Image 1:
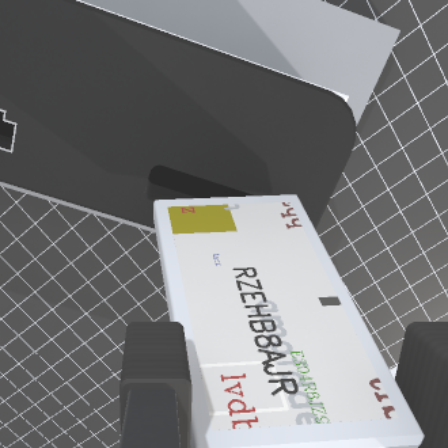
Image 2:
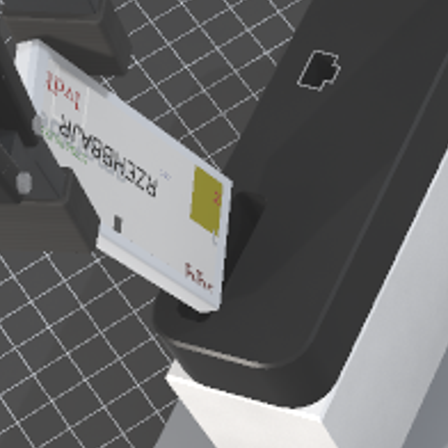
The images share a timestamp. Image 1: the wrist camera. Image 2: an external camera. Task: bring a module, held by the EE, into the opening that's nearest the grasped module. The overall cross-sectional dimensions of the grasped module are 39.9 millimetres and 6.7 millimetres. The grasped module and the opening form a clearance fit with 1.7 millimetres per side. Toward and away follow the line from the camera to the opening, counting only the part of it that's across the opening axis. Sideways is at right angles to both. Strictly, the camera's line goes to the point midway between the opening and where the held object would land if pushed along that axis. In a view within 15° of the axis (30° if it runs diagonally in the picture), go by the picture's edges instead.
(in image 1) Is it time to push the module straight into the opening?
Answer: No. Tilt the module's back end 17.0° toward the viewer, pivoting on its leading end. Turn it 16.8° clockwise, as seen from its back end. Then guide it straight in.
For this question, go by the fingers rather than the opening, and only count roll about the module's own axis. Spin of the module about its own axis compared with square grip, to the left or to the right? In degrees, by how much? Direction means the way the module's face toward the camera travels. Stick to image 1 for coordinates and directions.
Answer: 0.4° right
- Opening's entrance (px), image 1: (219, 203)
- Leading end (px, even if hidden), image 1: (224, 205)
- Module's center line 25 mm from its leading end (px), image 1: (242, 259)
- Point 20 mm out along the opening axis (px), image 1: (225, 223)
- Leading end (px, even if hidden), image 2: (218, 247)
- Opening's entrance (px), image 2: (222, 255)
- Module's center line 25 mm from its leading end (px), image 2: (163, 209)
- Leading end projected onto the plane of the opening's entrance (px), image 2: (224, 258)
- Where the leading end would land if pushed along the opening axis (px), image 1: (222, 200)
